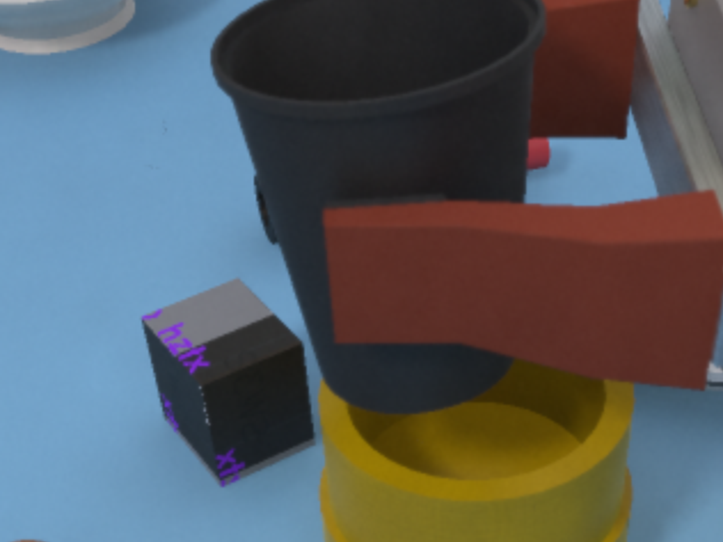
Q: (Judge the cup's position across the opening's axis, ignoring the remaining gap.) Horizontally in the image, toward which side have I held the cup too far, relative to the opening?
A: The left.

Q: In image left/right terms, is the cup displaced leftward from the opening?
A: Yes

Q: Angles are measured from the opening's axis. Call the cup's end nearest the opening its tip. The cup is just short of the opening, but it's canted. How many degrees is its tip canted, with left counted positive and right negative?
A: -5°

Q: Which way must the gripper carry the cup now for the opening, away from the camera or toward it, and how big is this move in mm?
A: Away from the camera, 1.5 mm.

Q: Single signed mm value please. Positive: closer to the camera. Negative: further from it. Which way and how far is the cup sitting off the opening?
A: 1.5

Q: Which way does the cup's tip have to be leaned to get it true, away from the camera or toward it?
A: Away
